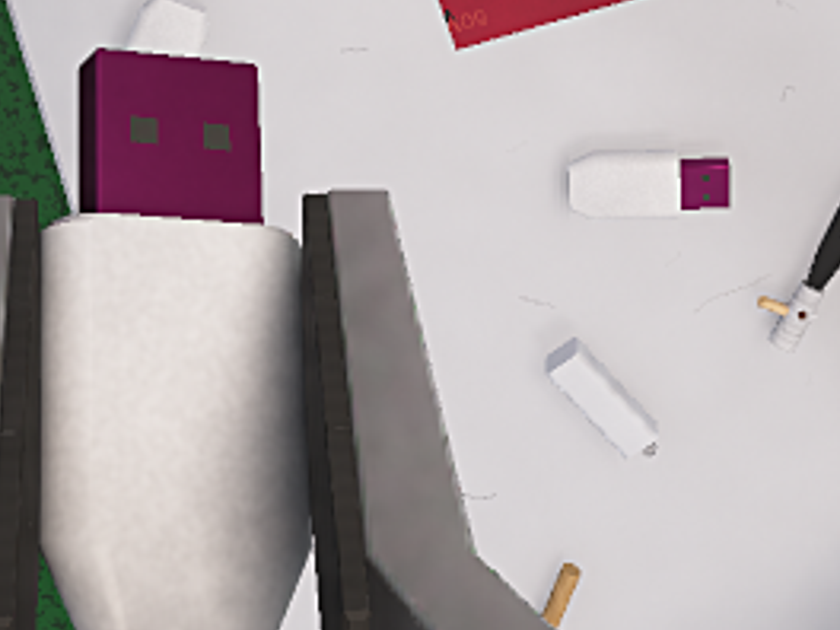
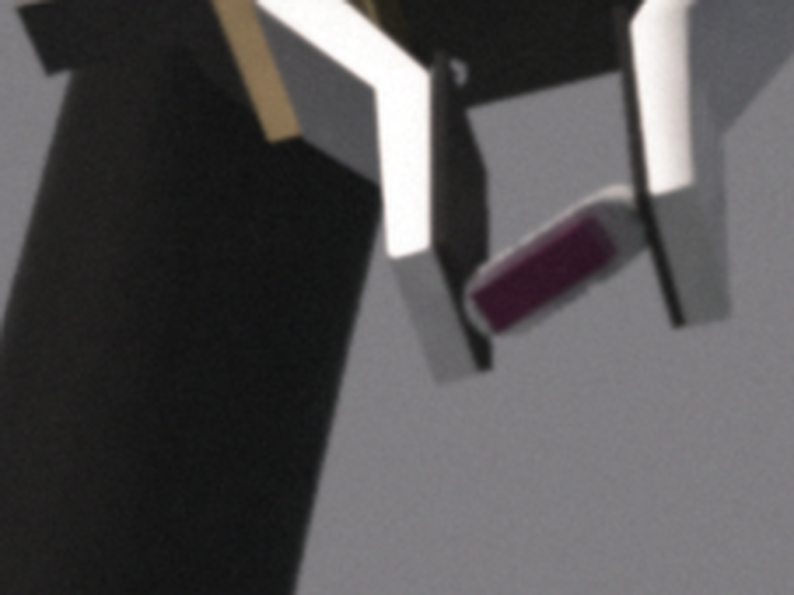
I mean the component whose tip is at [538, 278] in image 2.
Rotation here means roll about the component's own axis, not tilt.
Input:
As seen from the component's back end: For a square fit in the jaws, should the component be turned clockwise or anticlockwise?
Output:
anticlockwise

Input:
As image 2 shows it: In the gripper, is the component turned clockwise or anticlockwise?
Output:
anticlockwise

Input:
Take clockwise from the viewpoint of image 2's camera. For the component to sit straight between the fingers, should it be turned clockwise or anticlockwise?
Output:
clockwise
